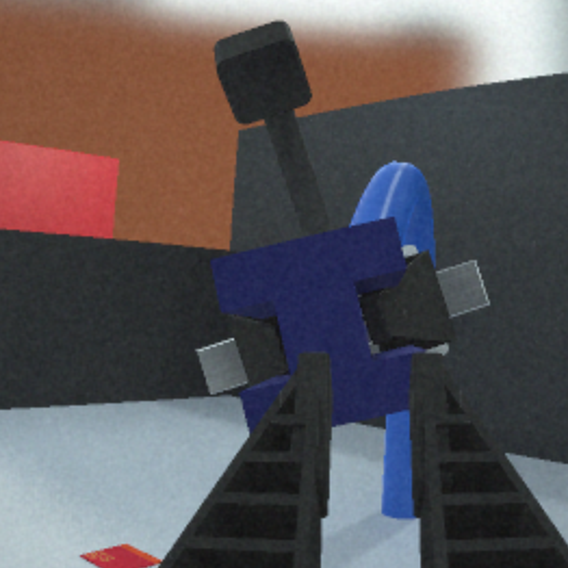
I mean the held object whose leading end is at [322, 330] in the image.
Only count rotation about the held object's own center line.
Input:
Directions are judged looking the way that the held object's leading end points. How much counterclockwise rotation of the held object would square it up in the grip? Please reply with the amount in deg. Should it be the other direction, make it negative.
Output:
-5
